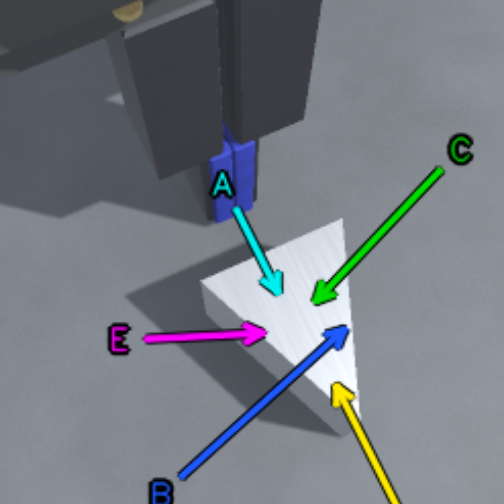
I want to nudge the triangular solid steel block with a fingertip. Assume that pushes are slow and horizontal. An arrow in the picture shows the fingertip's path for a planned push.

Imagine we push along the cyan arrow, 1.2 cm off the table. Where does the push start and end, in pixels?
From (236, 209) to (277, 291)

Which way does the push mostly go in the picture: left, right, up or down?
down

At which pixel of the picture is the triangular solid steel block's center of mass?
(296, 322)

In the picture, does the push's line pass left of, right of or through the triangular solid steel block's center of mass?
Through it

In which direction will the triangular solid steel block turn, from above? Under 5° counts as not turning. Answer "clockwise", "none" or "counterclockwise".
none
